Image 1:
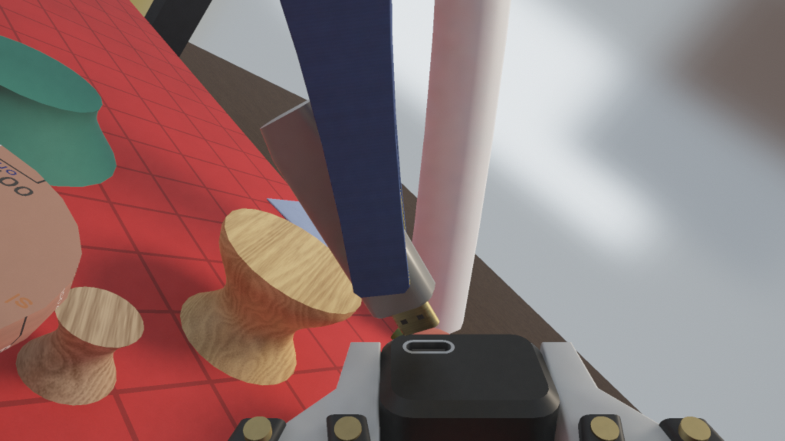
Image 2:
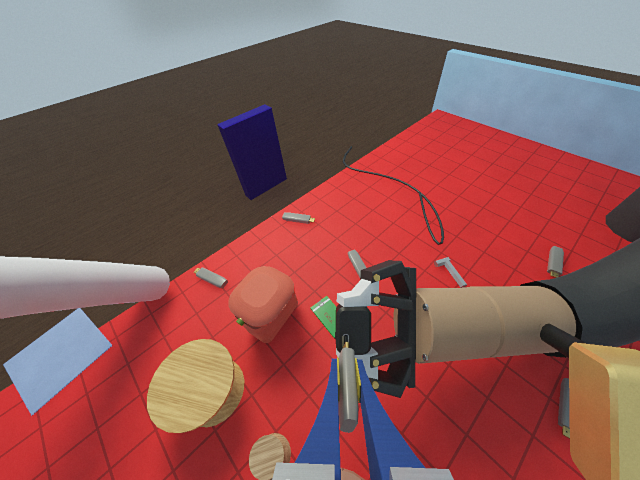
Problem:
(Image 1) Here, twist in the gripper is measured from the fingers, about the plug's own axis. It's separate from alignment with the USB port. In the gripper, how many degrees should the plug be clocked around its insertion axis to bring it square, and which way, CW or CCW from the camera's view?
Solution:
15.2° CCW
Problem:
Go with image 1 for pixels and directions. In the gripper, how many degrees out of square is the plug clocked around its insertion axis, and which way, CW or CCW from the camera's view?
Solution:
15.2° CW
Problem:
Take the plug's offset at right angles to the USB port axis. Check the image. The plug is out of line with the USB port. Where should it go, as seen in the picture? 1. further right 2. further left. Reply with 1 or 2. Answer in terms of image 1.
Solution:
1
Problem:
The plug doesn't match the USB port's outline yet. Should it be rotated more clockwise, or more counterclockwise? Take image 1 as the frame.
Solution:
It should be rotated more counterclockwise.
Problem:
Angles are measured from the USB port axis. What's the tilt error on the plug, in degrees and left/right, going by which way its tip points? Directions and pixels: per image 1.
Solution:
28.7° right
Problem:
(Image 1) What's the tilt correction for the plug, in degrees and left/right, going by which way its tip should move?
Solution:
28.7° left
